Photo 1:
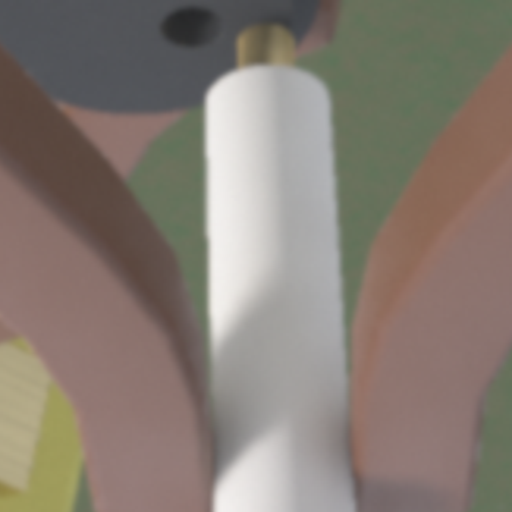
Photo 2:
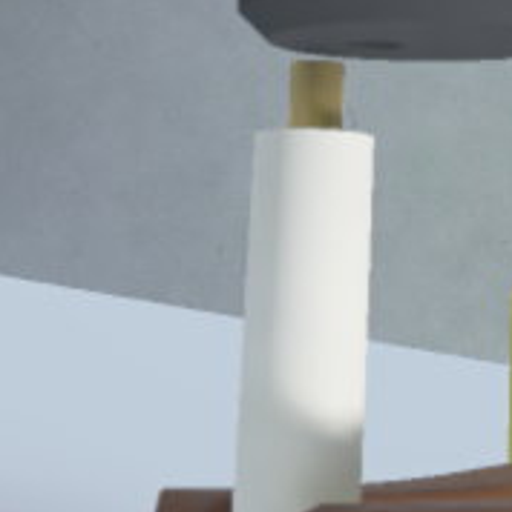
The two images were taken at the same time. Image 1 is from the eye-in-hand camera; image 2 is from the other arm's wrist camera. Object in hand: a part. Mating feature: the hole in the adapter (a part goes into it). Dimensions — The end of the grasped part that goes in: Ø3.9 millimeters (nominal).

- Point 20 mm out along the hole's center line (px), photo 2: (368, 331)
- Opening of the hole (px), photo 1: (192, 28)
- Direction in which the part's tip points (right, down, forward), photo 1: [-0.04, -0.90, 0.44]
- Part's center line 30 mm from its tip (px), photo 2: (297, 490)
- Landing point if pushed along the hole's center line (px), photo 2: (318, 50)
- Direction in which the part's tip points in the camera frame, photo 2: [0.03, -0.97, 0.23]
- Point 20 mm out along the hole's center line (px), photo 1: (197, 264)
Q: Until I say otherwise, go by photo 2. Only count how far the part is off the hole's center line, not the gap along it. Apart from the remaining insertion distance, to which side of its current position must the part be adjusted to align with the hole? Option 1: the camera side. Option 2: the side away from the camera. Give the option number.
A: 1
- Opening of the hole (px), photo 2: (372, 45)
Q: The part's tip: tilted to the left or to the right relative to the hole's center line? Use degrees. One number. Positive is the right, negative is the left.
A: 2
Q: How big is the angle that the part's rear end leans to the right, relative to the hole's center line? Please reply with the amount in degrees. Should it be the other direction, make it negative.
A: -2
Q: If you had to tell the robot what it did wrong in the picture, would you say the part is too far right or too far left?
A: I'd say it's too far left.
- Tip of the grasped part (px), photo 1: (265, 40)
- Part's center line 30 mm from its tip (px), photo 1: (280, 415)
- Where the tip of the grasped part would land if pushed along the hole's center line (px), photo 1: (265, 30)
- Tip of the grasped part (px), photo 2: (317, 63)
